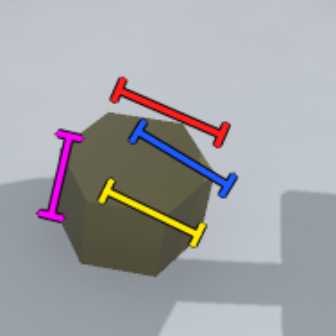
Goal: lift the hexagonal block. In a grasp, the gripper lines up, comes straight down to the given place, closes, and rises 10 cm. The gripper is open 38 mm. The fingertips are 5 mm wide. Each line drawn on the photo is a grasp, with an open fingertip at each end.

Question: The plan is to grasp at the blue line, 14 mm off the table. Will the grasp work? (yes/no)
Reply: no
